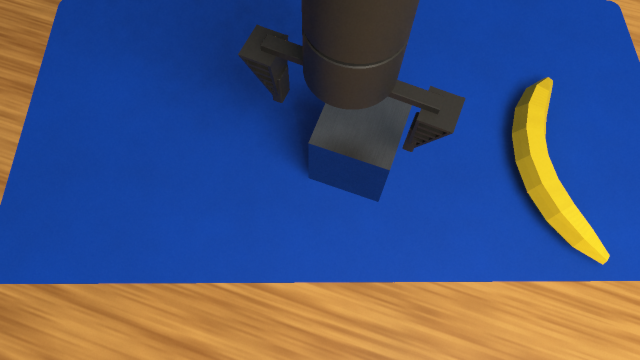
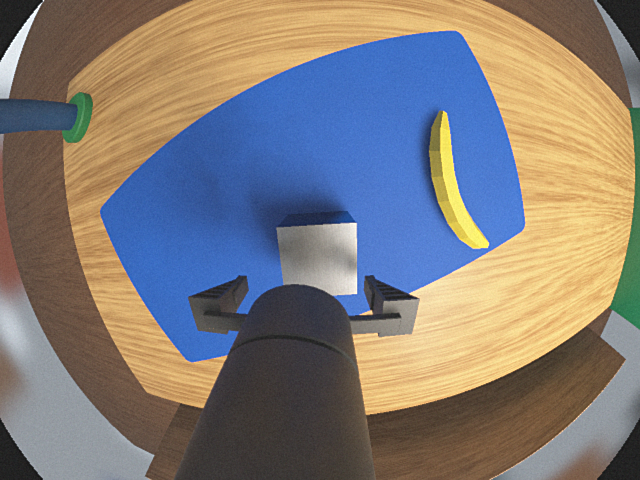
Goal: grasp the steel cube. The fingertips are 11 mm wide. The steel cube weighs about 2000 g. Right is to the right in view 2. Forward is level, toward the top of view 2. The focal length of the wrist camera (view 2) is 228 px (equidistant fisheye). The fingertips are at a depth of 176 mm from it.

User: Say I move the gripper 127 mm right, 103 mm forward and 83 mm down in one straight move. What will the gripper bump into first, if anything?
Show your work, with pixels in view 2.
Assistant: Path of the gripper's tip: (304, 284) to (423, 162)
Height above the table: 79 mm to -4 mm
After 36 mm, a finger hits the steel cube at (278, 247).
Answer: The steel cube
